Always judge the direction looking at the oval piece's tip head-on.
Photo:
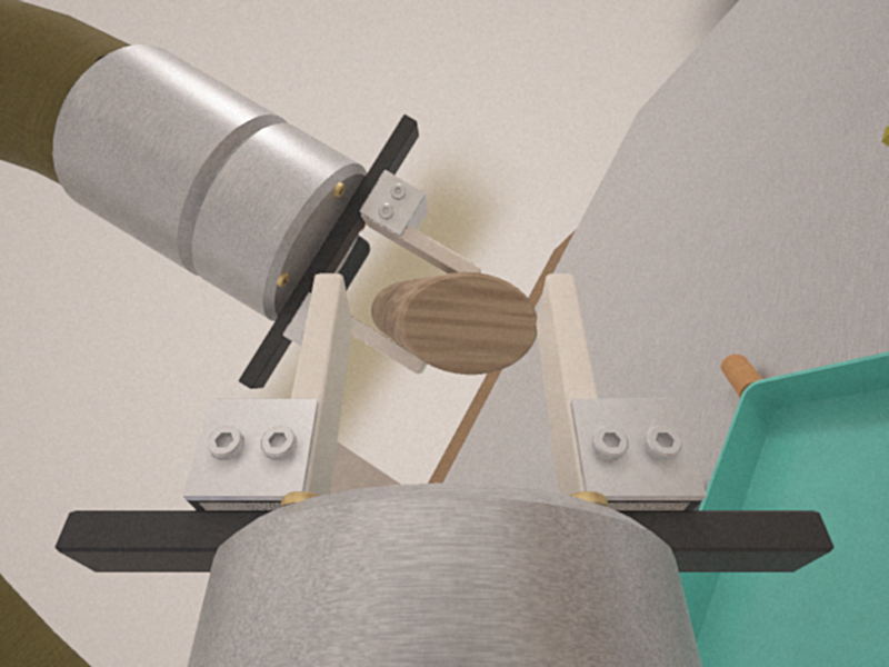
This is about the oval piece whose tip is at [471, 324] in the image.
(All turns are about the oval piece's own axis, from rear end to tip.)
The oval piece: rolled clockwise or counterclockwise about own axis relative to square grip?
Counterclockwise
